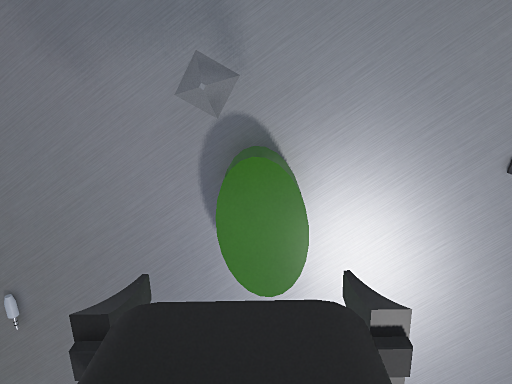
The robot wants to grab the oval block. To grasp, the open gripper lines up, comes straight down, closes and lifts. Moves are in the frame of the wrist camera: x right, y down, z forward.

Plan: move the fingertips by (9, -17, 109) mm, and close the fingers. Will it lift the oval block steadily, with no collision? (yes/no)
yes

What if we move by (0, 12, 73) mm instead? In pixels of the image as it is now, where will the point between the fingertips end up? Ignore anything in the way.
(248, 276)

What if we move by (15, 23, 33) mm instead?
(275, 312)
